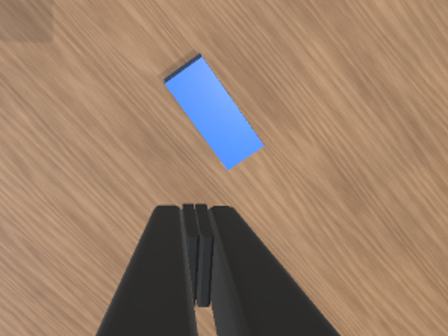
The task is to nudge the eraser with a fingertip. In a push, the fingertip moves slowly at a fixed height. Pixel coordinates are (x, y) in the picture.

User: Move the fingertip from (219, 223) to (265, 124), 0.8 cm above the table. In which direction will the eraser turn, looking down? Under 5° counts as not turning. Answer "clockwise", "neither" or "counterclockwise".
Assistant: counterclockwise

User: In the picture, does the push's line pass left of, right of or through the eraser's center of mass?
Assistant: Right of it
